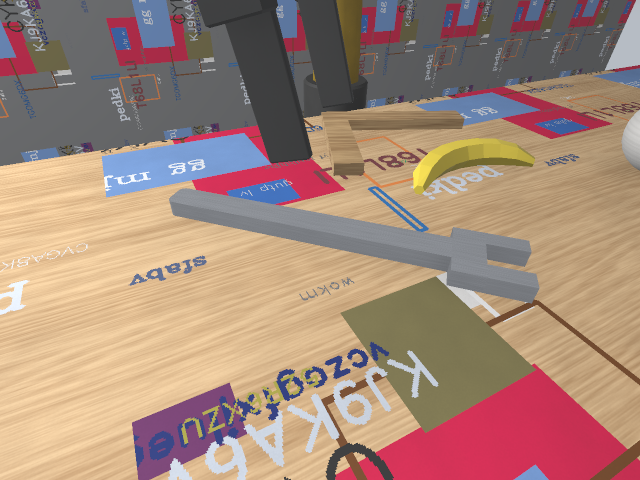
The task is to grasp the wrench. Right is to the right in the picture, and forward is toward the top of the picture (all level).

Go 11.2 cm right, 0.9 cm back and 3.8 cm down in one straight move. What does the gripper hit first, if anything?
Nothing
